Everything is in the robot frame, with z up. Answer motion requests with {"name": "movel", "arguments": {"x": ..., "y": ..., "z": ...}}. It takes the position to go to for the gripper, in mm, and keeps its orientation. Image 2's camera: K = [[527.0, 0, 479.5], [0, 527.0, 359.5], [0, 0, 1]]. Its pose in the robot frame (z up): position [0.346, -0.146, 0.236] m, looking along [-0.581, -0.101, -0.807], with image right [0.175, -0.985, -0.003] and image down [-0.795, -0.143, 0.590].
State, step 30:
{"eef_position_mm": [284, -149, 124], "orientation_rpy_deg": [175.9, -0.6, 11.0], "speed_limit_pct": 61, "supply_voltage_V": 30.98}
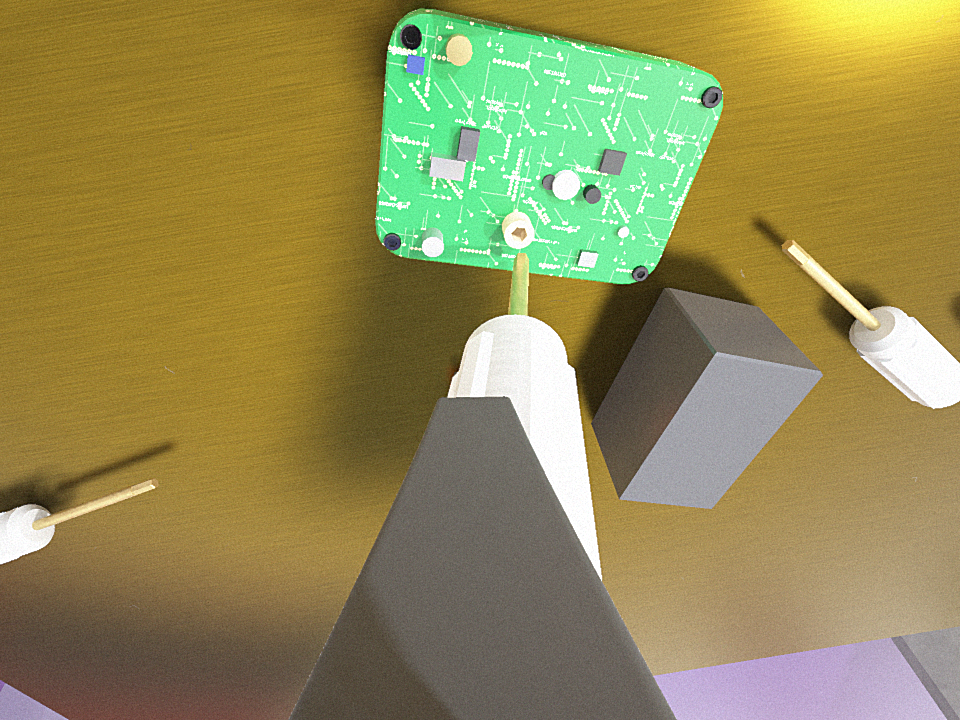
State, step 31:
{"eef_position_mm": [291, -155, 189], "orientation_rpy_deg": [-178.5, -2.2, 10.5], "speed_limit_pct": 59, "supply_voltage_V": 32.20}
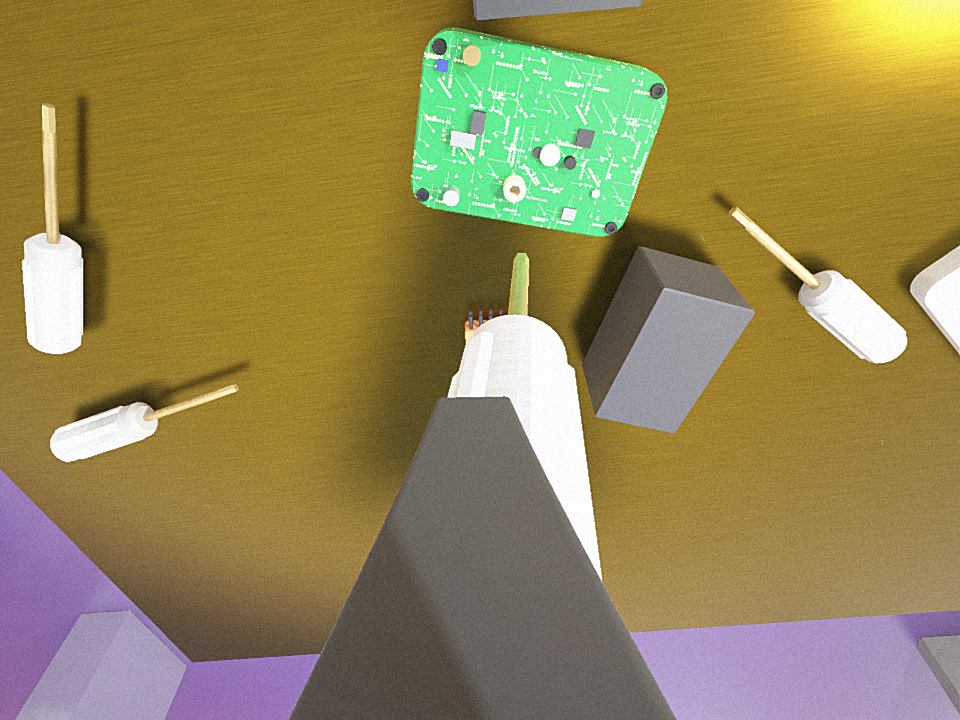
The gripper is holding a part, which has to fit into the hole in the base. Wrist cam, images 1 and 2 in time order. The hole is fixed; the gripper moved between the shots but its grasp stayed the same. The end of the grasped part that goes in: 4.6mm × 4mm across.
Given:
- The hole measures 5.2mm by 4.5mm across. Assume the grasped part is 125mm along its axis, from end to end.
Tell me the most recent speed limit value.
59%
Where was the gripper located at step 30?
[284, -149, 124]
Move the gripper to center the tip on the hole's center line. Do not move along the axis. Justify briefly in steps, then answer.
Now at [291, -155, 189]
Move by [0, -1, 0]
x: 291 + 0 = 291
y: -155 - 1 = -156
z: 189 + 0 = 189
So: {"name": "movel", "arguments": {"x": 291, "y": -156, "z": 189}}
